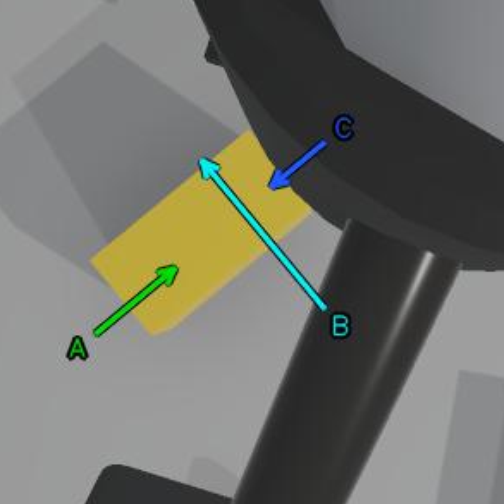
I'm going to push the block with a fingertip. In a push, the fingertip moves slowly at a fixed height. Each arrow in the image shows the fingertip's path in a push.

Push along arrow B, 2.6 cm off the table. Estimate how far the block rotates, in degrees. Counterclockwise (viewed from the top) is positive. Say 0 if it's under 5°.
60
